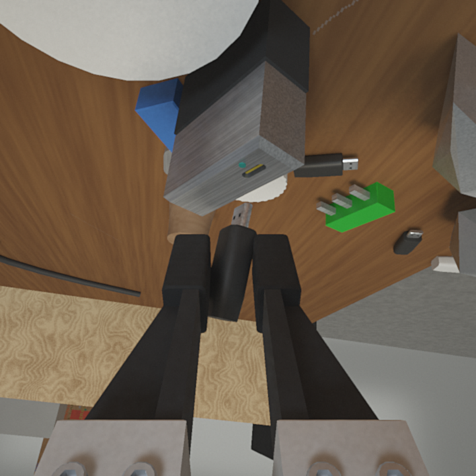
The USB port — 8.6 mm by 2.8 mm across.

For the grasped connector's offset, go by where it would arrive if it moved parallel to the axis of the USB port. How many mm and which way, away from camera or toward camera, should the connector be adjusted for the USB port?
2.4 mm toward the camera.

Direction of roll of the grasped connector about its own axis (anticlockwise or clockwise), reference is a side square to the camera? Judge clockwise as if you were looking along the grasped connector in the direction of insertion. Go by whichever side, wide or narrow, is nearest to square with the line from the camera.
Clockwise

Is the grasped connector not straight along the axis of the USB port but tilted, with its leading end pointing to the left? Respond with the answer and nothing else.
No

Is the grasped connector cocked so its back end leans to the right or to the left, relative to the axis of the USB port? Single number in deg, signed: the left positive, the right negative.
6

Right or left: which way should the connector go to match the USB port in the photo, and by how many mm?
Right, 1.9 mm

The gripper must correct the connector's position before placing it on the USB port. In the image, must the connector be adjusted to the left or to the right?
To the right

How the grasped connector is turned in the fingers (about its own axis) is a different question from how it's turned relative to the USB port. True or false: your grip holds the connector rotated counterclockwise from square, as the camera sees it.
False

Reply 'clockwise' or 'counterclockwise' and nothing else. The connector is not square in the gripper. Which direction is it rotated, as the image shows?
clockwise

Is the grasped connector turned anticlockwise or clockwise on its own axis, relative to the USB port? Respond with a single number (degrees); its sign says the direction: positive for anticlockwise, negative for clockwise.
15

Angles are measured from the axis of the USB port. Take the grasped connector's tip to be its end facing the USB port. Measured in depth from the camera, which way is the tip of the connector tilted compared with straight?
Toward the camera

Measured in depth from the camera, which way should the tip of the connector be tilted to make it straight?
Away from the camera
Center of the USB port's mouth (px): (253, 171)
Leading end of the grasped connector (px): (243, 206)
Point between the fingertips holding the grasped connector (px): (231, 255)
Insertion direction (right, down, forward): [0.10, -0.91, 0.41]
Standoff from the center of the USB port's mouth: 10.0 mm
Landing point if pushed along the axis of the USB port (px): (246, 175)
